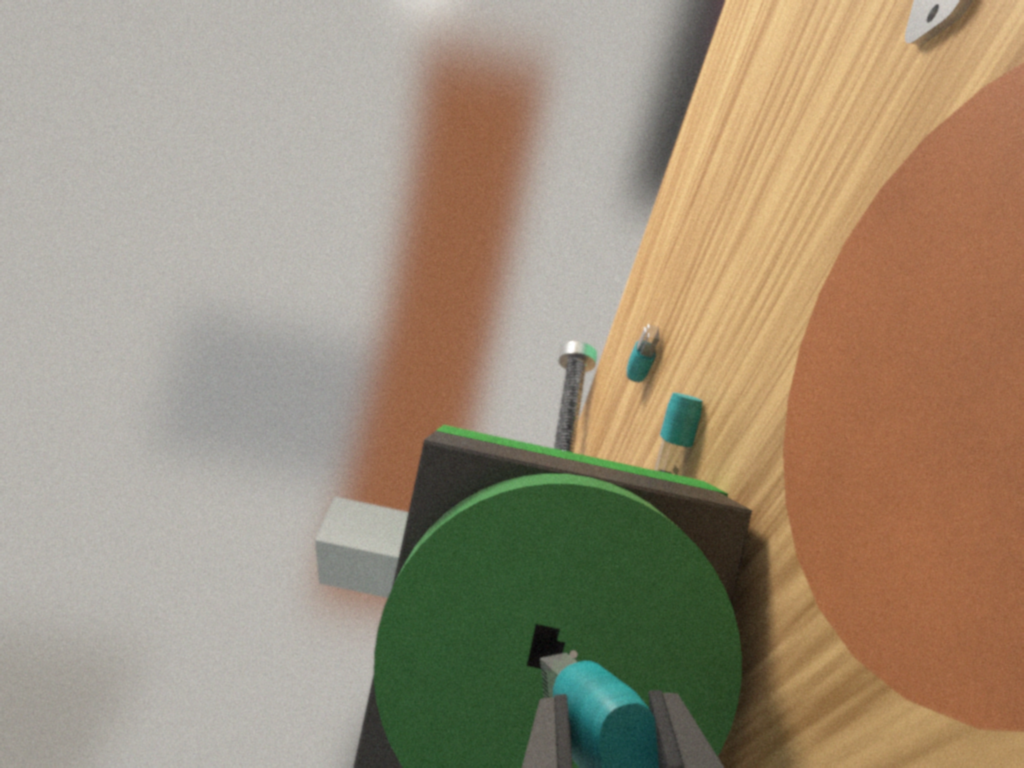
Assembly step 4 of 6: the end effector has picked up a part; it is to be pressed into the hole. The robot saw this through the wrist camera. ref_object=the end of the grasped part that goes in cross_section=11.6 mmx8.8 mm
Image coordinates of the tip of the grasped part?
(555,681)

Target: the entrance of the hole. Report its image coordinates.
(543,647)

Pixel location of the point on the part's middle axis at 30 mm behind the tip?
(615,737)

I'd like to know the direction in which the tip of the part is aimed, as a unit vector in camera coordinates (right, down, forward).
[-0.30, 0.13, 0.94]

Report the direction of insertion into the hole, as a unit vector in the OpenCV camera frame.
[-0.01, -0.01, 1.00]

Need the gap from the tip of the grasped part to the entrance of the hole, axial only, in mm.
23 mm

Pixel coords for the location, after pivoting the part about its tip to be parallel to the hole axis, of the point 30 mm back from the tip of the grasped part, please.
(569,766)

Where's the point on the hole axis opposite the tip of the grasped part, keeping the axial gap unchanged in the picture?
(549,691)

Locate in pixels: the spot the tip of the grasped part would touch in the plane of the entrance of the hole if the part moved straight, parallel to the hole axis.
(548,638)

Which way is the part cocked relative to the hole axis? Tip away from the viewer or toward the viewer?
Away

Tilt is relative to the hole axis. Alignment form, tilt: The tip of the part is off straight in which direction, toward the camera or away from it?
The tip is off straight by 6° away from the camera.

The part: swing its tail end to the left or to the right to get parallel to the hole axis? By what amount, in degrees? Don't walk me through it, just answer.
Left, 18 degrees

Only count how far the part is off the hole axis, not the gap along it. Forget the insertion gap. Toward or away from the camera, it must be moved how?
Away from the camera

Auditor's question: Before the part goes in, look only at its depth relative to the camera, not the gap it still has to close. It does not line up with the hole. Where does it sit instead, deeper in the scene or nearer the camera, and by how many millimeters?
Nearer the camera, 2 mm

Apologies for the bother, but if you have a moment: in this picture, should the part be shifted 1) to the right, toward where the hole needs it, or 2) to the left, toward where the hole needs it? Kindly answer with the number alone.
2

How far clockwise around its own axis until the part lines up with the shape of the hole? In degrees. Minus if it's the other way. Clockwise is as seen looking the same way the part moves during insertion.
17

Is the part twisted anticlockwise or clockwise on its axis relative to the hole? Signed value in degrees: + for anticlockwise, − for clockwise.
17
